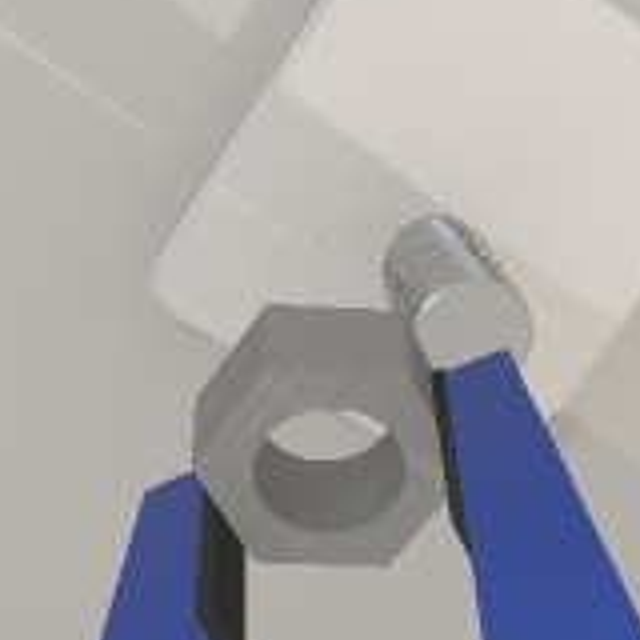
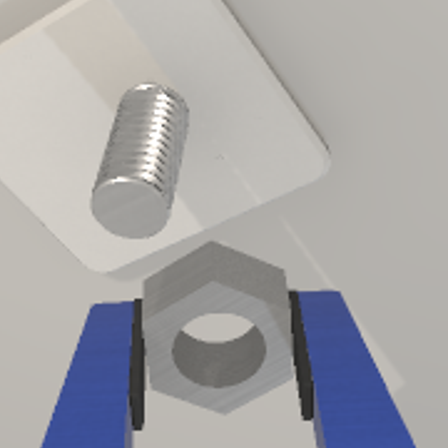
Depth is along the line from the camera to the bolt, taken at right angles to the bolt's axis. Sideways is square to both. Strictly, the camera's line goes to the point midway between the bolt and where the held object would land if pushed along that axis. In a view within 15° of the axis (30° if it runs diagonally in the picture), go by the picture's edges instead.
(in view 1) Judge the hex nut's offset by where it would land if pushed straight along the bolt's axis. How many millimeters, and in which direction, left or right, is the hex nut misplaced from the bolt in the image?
11.9 mm, left
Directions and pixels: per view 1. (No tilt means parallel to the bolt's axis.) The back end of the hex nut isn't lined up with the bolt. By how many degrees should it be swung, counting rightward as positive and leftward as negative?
+8°
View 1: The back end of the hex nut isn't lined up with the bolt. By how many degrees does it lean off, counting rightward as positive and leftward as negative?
-8°
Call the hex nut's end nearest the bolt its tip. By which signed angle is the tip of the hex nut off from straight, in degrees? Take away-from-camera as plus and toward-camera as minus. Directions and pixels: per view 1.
-11°
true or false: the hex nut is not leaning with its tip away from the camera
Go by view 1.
true
